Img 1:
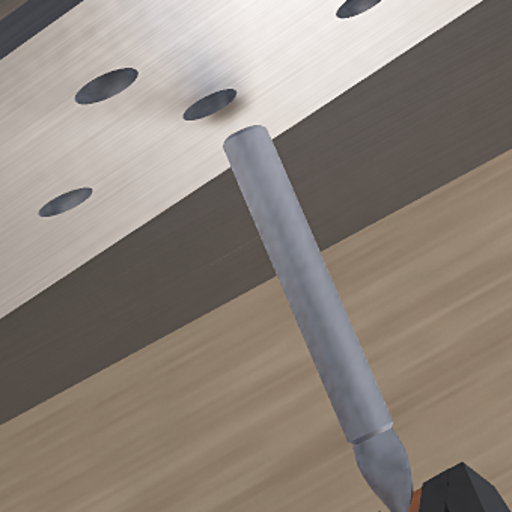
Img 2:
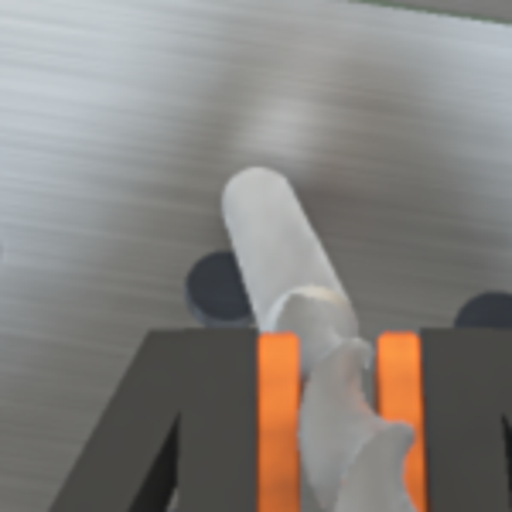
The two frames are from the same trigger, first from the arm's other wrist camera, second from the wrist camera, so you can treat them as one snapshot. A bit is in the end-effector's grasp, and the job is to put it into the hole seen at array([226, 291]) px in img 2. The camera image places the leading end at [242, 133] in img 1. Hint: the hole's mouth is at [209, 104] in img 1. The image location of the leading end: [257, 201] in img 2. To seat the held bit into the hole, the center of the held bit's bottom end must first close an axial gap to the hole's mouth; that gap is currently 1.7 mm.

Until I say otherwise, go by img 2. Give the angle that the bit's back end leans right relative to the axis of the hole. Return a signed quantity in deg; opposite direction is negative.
5.5
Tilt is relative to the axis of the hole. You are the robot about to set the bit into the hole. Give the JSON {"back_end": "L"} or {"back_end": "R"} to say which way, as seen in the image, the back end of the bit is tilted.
{"back_end": "R"}
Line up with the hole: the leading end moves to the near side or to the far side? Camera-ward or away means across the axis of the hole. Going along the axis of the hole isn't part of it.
far side
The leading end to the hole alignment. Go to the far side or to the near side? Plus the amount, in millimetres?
6 mm to the far side
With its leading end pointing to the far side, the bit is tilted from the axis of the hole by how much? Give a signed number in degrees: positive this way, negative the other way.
2.5
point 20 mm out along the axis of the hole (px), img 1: [317, 316]
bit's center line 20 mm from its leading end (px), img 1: [333, 345]
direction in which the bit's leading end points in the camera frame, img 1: [-0.41, -0.89, 0.22]
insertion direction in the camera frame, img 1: [-0.47, -0.83, 0.29]
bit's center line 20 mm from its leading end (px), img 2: [292, 288]
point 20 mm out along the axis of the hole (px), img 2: [213, 409]
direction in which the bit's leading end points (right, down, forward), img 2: [-0.09, -0.10, 0.99]
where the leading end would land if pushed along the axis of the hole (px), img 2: [257, 194]
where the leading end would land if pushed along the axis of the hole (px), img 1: [234, 116]
